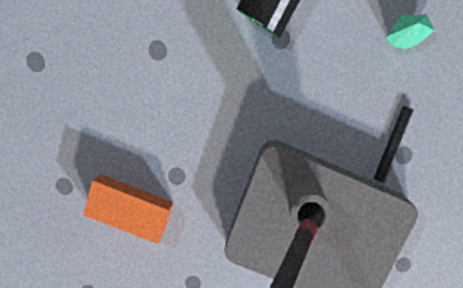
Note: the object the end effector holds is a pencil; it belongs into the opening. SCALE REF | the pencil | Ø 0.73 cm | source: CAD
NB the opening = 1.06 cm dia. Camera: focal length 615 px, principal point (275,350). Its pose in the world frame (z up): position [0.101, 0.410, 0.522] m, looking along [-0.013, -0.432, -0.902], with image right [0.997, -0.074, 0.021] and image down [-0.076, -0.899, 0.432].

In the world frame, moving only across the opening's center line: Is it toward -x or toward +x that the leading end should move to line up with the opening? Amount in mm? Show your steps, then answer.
Move to the right ≈ 1.5 mm, along [1.00, -0.07, 0.00]
Move toward the bottom of the picture ≈ -3.2 mm, along [-0.07, -1.00, 0.00]
x: 1.5 × 1.0 + -3.2 × -0.07 = 1.7 mm
Answer: +x, 1.7 mm
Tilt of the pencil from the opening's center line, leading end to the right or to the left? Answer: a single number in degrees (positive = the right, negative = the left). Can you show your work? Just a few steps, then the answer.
Leading end at (308,227)
50 mm back along its center line: (288,272)
If it were straight, that would be at (319,267)
The difference has a component of 30.7 px to the left
At about 3.19 px/mm, that's 30.7 / 3.19 = 9.6 mm
Its rear end leans asin(9.6 / 50) = 11° that way, so its leading end points to the right
Answer: 11
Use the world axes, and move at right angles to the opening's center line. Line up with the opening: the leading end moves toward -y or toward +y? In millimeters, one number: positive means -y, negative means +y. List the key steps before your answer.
Move to the right ≈ 1.5 mm, along [1.00, -0.07, 0.00]
Move toward the bottom of the picture ≈ -3.2 mm, along [-0.07, -1.00, 0.00]
y: 1.5 × -0.07 + -3.2 × -1.0 = 3.1 mm
Answer: -3.1
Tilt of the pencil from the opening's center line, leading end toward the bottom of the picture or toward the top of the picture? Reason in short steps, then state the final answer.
Leading end at (308,227)
50 mm back along its center line: (288,272)
If it were straight, that would be at (319,267)
The difference has a component of 5.5 px toward the bottom of the picture
At about 3.05 px/mm, that's 5.5 / 3.05 = 1.8 mm
Its rear end leans asin(1.8 / 50) = 2° that way, so its leading end points toward the top of the picture
Answer: up
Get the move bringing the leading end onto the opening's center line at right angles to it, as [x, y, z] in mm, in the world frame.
[1.8, 3.1, 0.0]
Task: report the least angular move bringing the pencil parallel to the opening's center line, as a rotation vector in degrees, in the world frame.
[-1, 11, 0]
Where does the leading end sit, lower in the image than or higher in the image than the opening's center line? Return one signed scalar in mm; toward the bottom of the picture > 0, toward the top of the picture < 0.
3.2
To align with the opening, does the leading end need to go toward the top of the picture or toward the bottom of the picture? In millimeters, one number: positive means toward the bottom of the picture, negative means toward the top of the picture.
-3.2
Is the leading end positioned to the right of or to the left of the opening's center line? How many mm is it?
left, 1.5 mm
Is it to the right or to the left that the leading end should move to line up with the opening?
right
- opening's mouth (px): (311,215)
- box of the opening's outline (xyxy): [297, 201, 324, 228]
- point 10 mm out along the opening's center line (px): (313,221)
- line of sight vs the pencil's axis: 18°
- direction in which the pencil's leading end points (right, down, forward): [0.17, -0.46, 0.87]
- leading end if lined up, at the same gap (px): (312,219)
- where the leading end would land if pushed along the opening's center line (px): (307,223)
